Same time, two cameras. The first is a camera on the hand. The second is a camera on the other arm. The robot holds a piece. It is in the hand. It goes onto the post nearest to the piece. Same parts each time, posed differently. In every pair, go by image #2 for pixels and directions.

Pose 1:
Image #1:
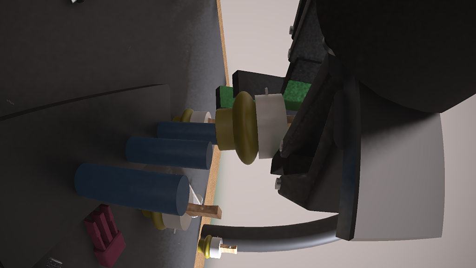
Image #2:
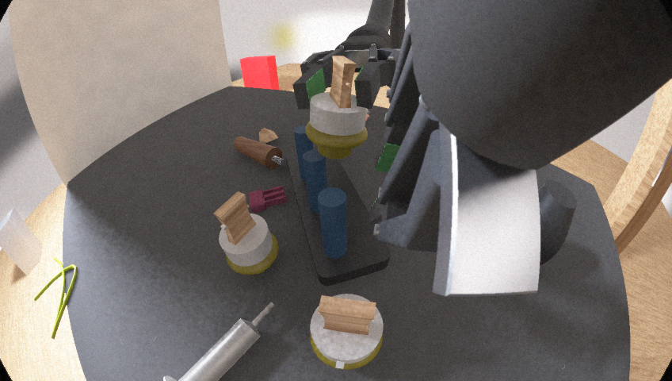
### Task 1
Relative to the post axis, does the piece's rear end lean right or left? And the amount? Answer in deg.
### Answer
7° right

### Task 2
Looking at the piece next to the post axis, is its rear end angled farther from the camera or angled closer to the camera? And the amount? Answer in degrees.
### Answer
3° closer

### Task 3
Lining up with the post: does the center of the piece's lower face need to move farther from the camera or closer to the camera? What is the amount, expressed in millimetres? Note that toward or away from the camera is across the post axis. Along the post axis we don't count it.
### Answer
1.7 mm farther

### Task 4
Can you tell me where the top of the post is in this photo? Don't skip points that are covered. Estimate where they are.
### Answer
(314, 155)

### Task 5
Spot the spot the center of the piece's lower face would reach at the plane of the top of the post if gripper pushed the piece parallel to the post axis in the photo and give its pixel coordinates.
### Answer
(334, 155)

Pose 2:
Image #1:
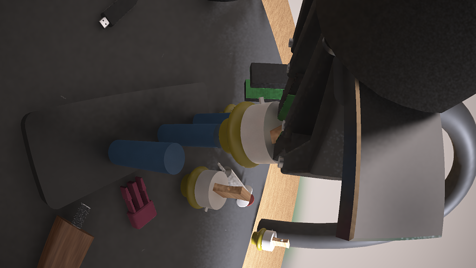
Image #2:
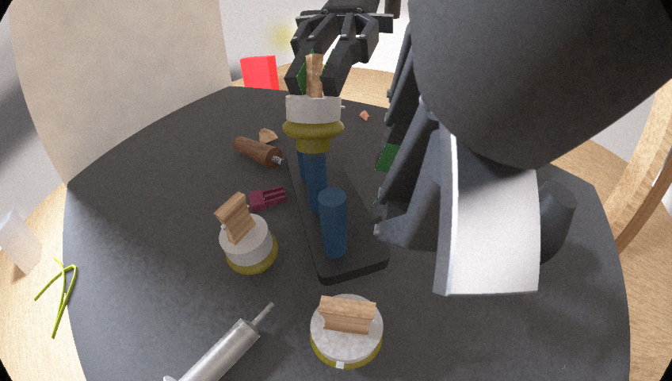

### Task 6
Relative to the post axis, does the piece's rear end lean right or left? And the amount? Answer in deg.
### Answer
5° right

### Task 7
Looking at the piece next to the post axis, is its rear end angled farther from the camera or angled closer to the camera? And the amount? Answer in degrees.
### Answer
10° farther

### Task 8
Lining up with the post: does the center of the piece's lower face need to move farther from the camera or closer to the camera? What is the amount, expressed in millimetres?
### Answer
1.9 mm farther

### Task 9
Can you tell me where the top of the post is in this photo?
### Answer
(314, 155)

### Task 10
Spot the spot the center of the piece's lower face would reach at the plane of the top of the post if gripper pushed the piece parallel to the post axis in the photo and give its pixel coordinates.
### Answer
(314, 156)

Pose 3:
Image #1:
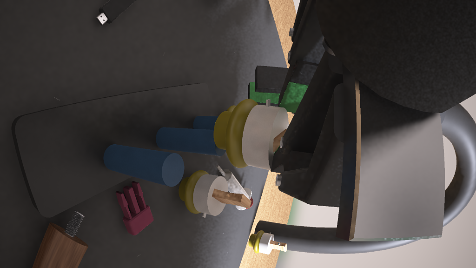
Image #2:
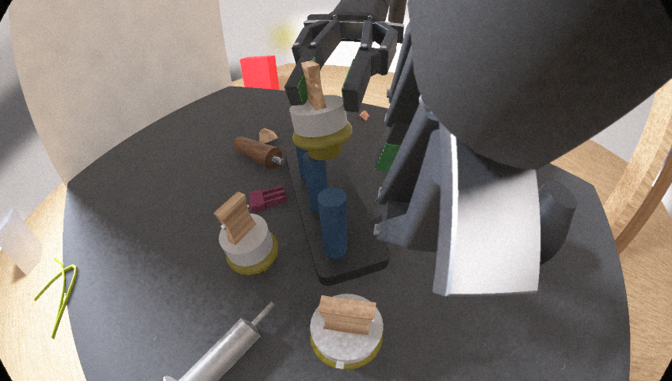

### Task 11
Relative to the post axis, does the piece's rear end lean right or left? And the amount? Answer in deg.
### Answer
6° left

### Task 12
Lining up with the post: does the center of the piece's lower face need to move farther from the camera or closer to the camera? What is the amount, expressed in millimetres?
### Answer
1.2 mm closer

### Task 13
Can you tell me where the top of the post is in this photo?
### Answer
(314, 155)

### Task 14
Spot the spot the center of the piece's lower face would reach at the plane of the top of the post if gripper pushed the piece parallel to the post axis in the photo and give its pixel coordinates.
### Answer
(325, 153)

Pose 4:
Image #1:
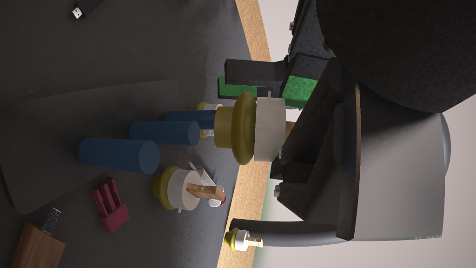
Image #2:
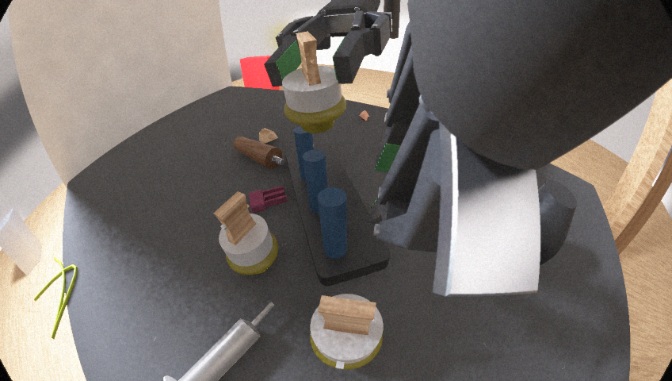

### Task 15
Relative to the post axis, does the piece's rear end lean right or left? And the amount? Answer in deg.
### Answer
3° left

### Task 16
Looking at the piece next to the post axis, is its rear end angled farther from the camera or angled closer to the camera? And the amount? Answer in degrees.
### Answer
13° closer

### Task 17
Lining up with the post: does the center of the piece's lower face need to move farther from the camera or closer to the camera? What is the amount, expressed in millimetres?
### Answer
10.7 mm closer

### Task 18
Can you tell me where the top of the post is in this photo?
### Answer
(314, 155)

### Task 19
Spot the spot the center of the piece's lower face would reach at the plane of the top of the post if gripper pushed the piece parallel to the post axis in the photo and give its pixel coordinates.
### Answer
(319, 148)
